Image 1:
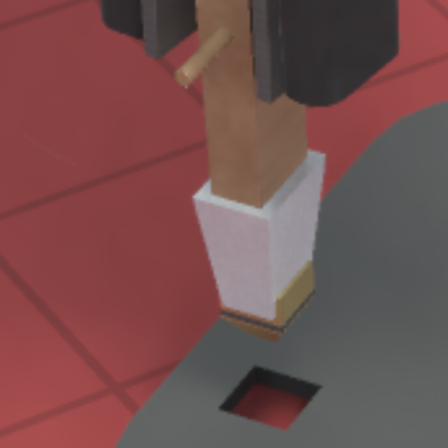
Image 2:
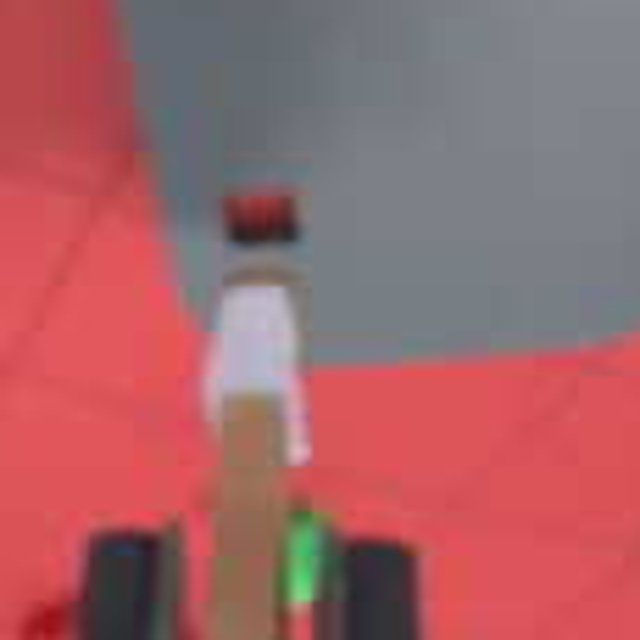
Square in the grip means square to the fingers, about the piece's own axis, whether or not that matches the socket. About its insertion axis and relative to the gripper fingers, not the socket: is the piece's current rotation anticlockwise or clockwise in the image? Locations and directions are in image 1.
anticlockwise
